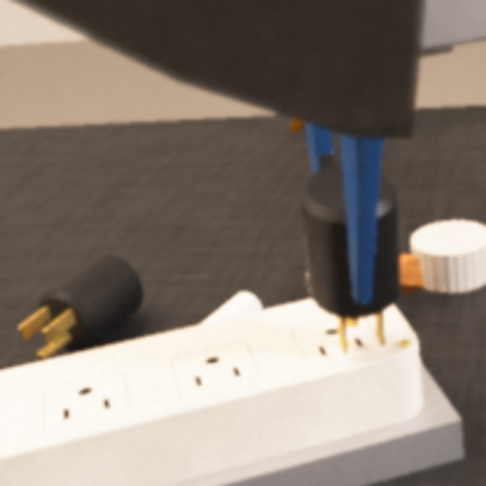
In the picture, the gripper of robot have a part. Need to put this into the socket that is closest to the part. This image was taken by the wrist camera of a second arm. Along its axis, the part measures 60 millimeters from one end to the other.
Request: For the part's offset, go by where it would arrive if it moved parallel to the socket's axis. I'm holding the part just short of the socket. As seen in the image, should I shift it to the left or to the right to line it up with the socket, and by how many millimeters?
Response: To the left, 7.3 mm

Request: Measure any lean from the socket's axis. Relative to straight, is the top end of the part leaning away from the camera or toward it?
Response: It leans 12.4 degrees toward the camera.

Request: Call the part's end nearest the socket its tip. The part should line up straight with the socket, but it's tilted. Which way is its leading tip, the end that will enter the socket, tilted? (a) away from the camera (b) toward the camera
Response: a

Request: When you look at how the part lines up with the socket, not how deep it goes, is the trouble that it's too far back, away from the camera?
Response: No

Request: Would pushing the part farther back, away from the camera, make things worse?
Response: No
